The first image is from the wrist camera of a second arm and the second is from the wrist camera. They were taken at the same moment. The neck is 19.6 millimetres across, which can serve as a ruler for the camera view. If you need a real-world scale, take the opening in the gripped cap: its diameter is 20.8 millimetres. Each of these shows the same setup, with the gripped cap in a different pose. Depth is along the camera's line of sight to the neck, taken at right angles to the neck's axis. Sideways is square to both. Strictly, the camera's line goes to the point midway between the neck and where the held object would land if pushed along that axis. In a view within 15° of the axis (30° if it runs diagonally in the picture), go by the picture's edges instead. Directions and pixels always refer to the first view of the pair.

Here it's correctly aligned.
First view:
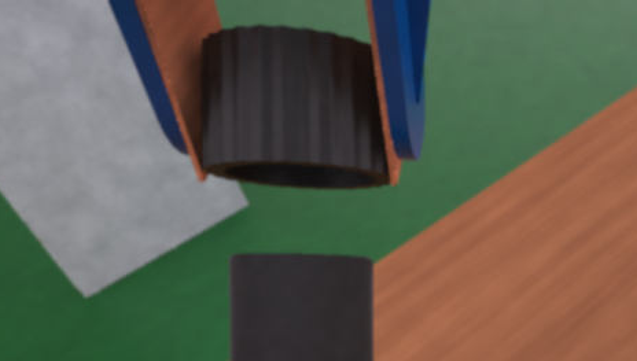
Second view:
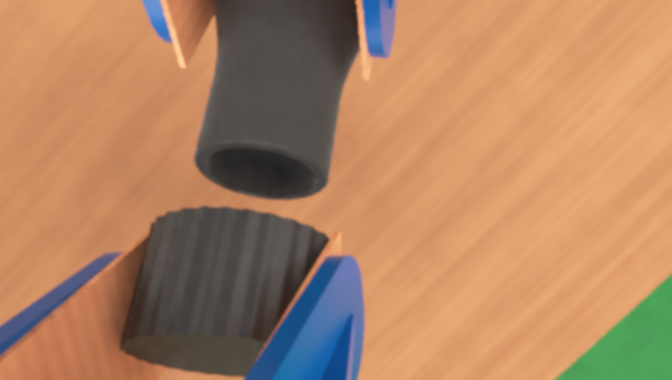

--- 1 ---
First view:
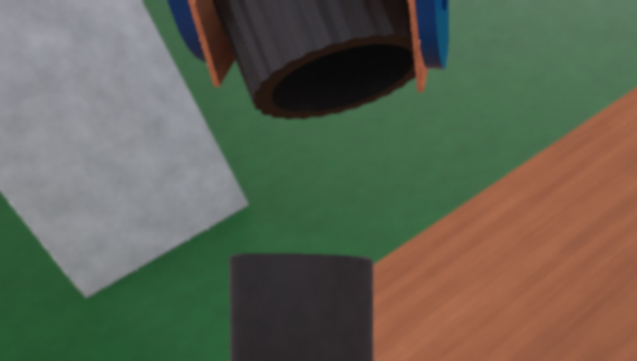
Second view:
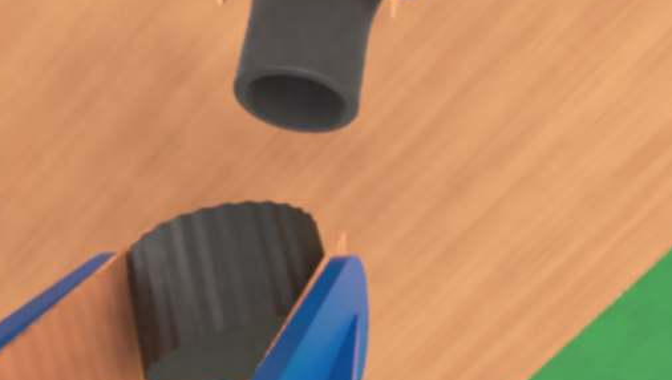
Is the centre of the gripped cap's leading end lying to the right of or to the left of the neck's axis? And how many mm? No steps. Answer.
Right, 5.8 mm
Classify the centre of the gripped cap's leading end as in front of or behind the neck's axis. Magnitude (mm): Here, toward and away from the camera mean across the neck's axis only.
In front, 2.2 mm
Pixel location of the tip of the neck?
(303, 256)
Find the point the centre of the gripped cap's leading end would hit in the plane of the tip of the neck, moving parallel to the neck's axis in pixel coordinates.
(345, 257)

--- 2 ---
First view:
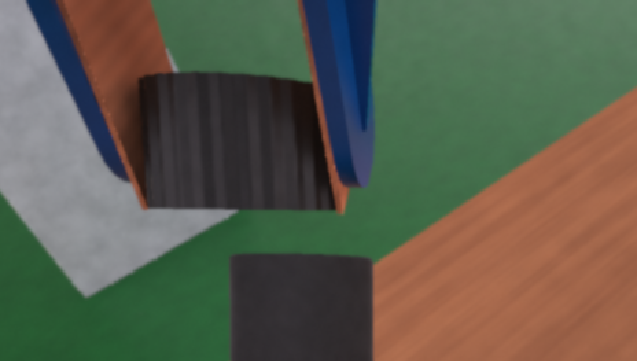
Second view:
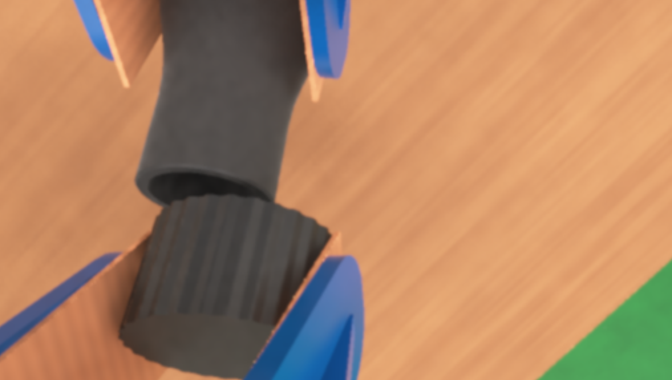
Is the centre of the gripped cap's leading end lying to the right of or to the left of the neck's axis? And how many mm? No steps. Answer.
Left, 7.1 mm
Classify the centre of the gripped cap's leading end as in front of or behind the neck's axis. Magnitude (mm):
Behind, 3.0 mm
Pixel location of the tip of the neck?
(303, 256)
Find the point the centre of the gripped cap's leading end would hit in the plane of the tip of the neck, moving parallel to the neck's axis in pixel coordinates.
(250, 256)

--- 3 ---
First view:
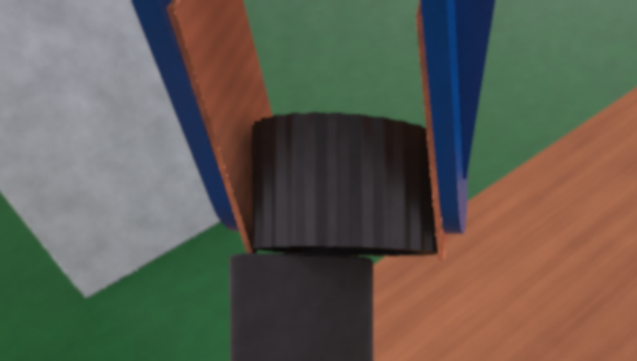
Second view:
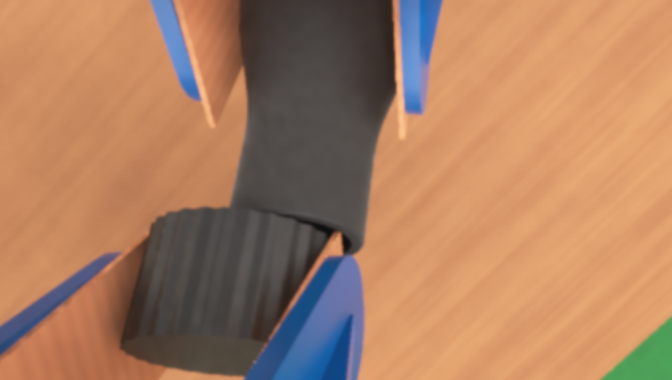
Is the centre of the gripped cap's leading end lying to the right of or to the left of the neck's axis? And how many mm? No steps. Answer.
Right, 6.5 mm
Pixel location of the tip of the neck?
(303, 256)
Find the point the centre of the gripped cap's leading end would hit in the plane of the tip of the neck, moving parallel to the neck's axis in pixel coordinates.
(350, 257)

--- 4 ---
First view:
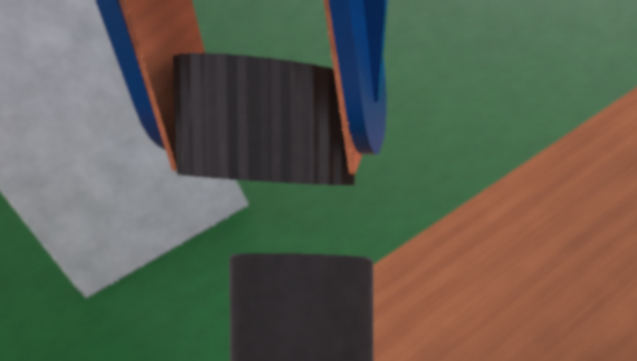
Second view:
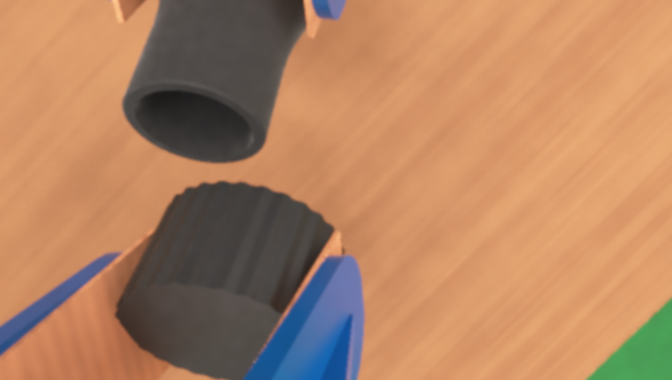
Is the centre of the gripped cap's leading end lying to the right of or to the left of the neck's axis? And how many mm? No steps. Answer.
Left, 4.7 mm
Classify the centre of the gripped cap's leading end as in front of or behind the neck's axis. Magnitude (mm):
Behind, 12.9 mm
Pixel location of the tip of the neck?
(303, 256)
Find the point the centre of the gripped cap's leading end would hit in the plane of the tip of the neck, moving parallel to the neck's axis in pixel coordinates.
(270, 259)

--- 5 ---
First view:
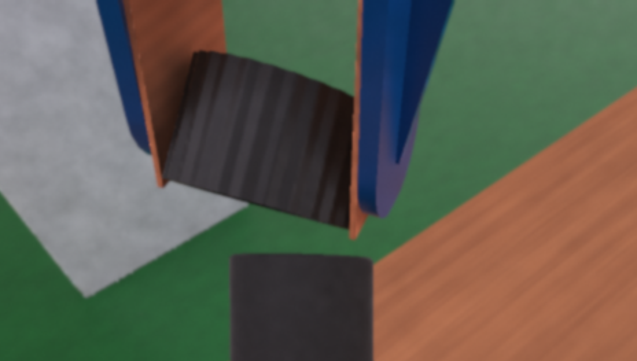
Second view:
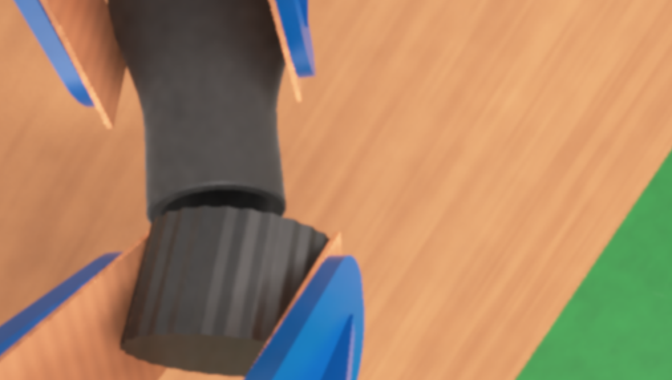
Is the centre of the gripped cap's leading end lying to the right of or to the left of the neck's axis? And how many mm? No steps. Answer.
Left, 5.1 mm
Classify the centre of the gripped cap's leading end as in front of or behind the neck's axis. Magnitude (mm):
In front, 0.8 mm
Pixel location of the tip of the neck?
(303, 256)
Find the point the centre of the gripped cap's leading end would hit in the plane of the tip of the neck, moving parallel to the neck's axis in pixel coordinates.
(264, 255)
